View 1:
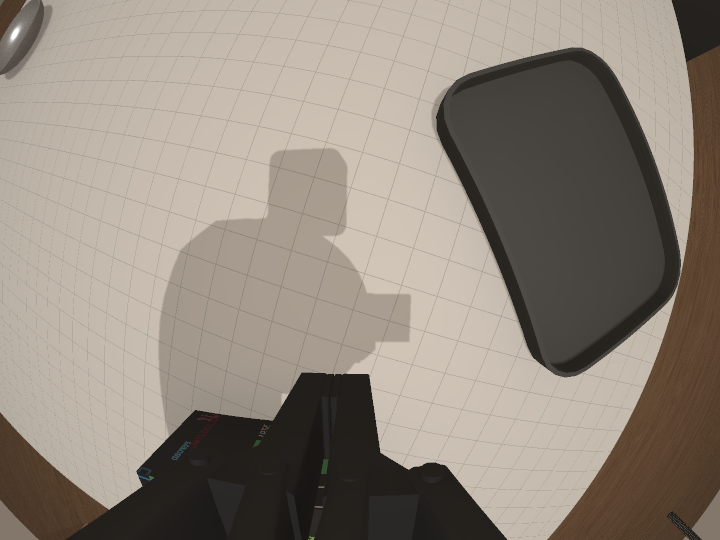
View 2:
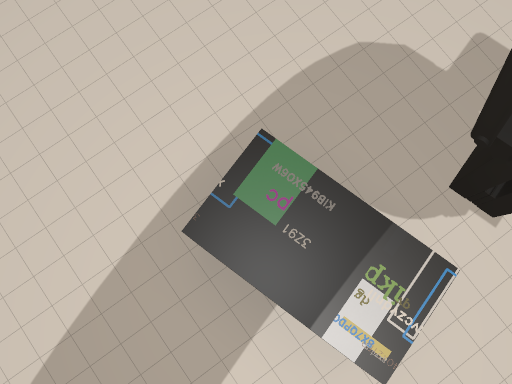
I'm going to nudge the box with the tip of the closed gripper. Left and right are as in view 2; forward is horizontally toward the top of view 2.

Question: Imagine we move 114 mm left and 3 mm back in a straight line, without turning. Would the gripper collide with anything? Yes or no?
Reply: Yes
